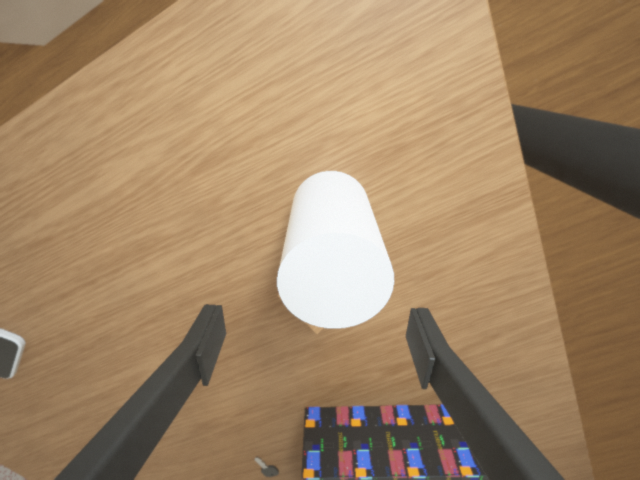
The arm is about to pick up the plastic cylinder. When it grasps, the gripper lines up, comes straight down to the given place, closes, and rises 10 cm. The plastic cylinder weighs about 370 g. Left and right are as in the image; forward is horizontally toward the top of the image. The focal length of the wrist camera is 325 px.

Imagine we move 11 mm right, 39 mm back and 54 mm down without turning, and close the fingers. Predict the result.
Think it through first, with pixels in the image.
Open fingertips: (268, 309) and (398, 311)
Their height above the table: 90 mm
Way in: clear.
The fingers overlap it by 24 mm from their tips.
They meet a corner or a slope.
That's too steep for friction to hold.
Answer: It slips out as the fingers close.

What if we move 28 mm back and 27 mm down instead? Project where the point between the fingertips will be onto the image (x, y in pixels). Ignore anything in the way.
(317, 324)

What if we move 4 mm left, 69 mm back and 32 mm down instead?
(311, 364)
